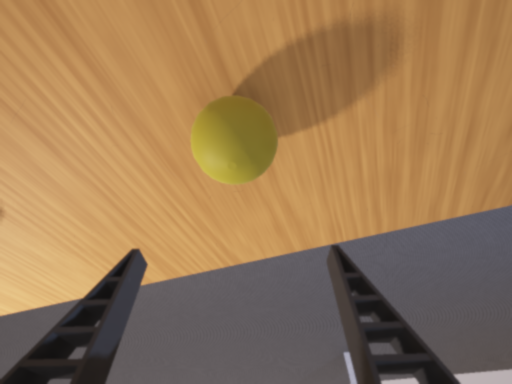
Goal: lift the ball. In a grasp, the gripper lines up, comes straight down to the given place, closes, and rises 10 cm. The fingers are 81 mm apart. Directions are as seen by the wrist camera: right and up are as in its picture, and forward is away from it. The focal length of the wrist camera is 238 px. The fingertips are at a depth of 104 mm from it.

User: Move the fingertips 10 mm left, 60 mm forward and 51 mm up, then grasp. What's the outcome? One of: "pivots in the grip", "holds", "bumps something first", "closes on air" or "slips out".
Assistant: slips out

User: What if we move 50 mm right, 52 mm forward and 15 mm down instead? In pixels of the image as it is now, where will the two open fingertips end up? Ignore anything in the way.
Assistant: (256, 258) and (380, 256)

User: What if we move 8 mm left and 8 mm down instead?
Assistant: (124, 275) and (309, 272)
